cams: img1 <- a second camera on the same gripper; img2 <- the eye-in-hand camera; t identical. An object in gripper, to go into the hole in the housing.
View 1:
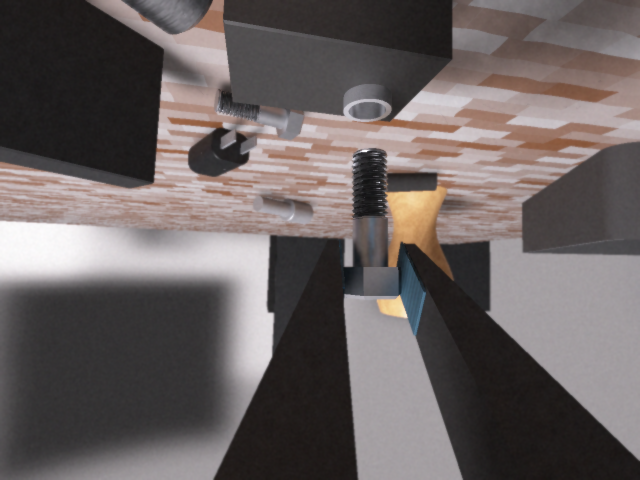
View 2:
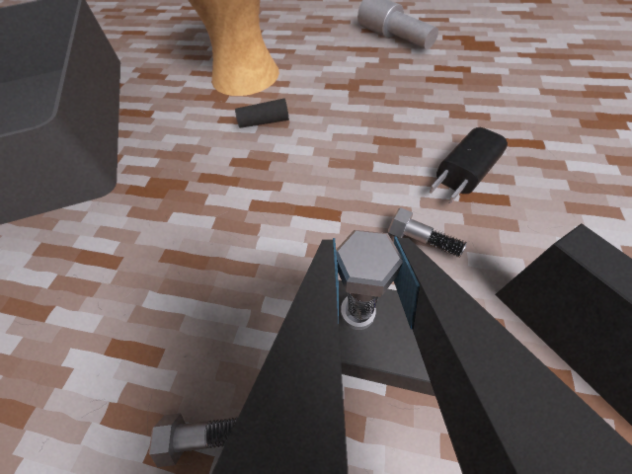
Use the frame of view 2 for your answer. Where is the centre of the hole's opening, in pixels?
(358, 309)
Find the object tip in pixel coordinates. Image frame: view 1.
(369, 154)
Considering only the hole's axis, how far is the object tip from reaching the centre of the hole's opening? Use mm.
14.5 mm
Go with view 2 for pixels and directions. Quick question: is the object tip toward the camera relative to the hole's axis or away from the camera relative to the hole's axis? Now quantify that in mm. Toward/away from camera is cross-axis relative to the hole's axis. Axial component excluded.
toward, 4.1 mm
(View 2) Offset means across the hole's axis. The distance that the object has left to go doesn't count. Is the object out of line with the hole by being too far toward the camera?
Yes
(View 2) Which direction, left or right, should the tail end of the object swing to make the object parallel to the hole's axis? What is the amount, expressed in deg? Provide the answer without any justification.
right, 1.6°
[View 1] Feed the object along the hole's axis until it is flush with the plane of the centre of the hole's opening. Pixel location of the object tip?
(370, 104)
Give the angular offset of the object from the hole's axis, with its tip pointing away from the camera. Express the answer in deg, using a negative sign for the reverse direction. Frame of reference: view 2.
0.9
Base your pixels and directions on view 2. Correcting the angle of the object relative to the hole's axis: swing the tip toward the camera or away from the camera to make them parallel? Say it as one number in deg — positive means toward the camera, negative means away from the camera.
0.9
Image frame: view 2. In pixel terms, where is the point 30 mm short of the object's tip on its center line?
(366, 271)
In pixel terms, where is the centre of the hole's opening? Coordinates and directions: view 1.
(367, 111)
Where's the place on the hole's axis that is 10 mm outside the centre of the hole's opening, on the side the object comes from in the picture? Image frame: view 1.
(366, 143)
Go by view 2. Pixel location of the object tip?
(361, 307)
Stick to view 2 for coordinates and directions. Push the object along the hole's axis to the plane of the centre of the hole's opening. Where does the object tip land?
(358, 319)
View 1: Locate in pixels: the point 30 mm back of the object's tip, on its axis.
(370, 261)
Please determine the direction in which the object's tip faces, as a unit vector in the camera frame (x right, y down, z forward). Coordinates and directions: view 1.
[0.01, -1.00, 0.08]
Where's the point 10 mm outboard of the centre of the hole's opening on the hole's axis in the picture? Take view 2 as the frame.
(360, 300)
